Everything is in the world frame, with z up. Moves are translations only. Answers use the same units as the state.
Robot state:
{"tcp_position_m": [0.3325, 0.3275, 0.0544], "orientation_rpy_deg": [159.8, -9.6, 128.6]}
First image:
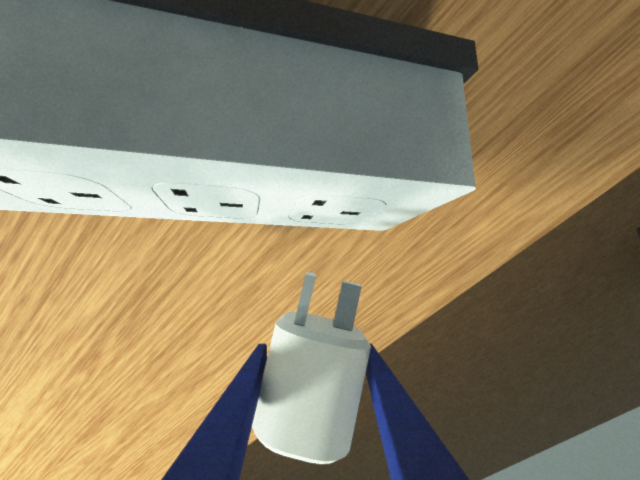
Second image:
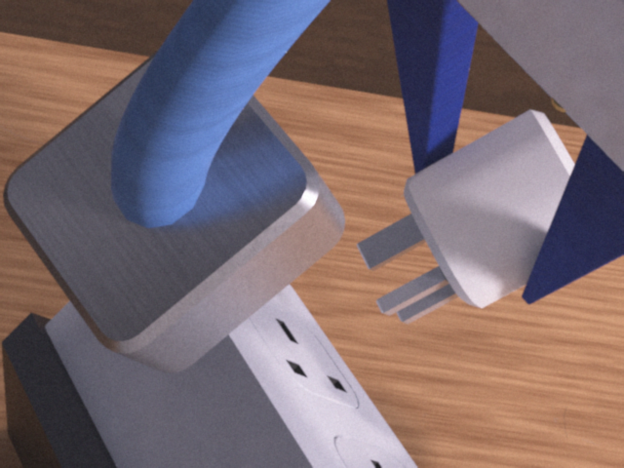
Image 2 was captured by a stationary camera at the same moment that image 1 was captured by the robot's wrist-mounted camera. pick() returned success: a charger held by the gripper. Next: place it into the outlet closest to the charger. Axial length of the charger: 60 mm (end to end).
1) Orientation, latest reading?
[159.8, -9.6, 128.6]
